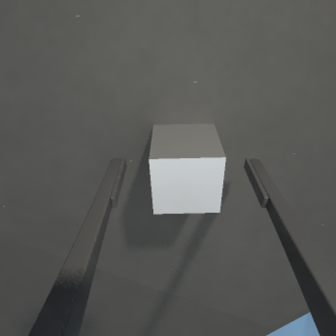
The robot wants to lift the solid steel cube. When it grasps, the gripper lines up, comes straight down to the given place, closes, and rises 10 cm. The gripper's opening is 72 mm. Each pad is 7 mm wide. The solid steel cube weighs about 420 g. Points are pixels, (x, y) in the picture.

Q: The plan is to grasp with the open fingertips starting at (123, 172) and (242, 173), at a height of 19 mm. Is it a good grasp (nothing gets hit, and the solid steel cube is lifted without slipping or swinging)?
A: Yes.
